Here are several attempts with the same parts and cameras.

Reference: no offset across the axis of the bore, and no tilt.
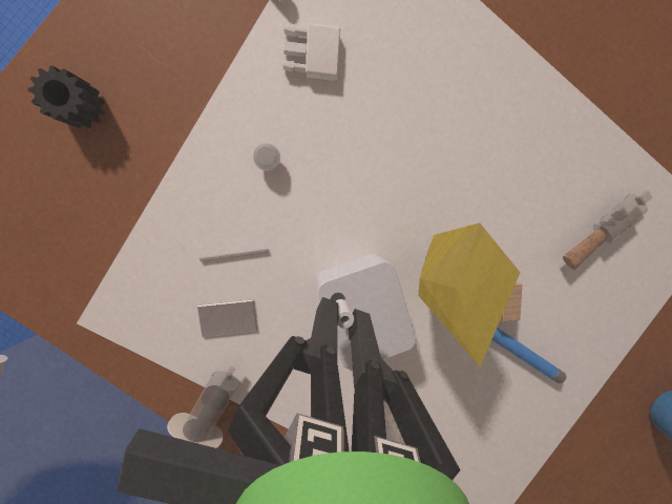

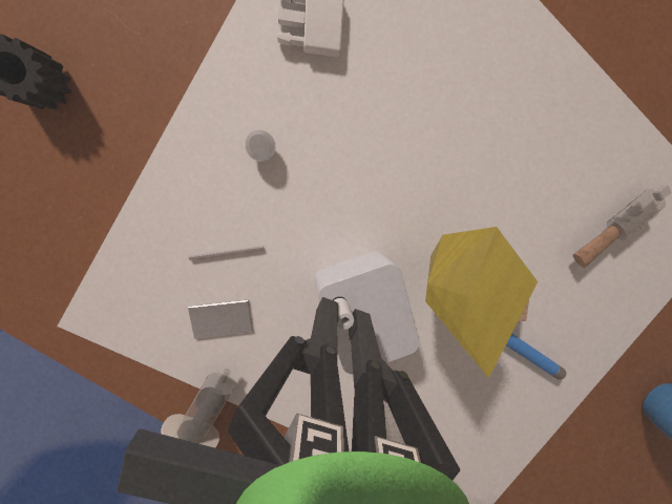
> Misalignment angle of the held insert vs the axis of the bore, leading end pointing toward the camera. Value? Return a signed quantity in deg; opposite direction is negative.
0.4
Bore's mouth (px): (339, 304)
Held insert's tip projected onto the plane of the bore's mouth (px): (339, 304)
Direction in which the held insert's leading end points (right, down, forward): [-0.13, -0.23, 0.96]

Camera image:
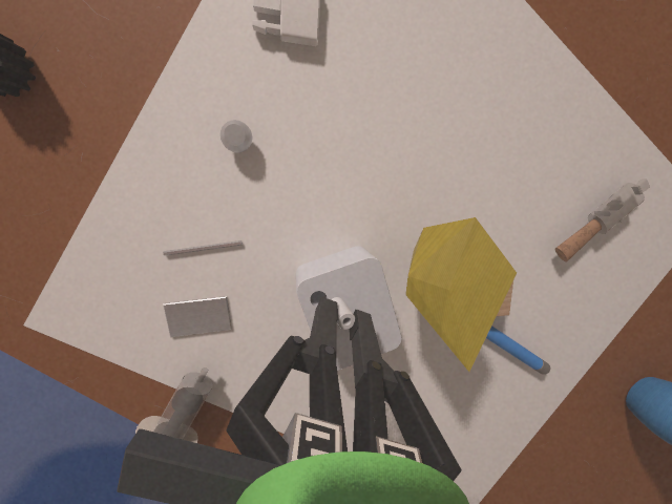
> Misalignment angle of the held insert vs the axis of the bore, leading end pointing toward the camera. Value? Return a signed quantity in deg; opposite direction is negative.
5.6
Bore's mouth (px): (318, 299)
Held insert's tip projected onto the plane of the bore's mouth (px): (335, 304)
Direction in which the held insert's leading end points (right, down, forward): [-0.29, -0.27, 0.92]

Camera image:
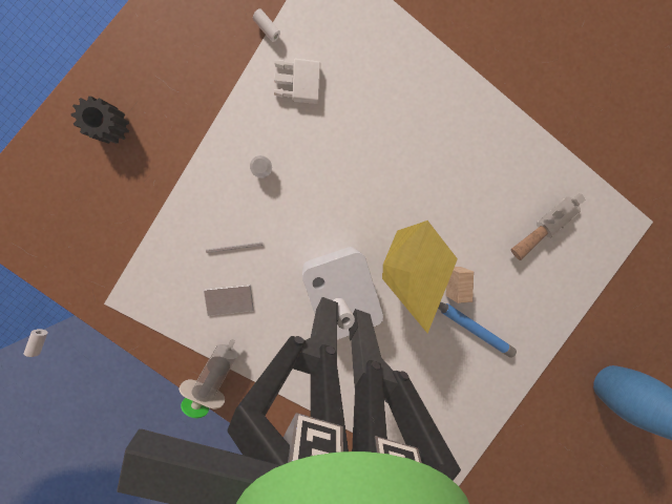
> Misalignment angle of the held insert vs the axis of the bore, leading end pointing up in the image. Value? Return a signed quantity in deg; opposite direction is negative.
5.1
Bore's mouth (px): (318, 283)
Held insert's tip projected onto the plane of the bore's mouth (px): (329, 281)
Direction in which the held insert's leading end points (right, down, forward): [-0.20, -0.23, 0.95]

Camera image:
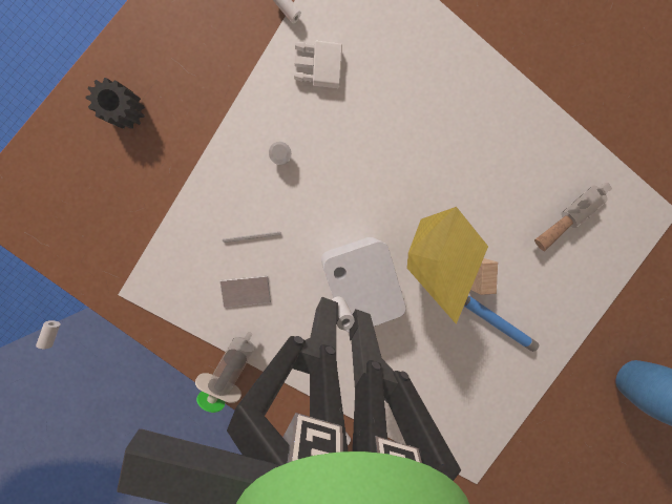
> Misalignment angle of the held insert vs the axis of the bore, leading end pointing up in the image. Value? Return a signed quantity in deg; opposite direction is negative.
10.4
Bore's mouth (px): (340, 273)
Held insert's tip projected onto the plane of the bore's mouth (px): (330, 282)
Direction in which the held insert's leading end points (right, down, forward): [-0.21, -0.32, 0.92]
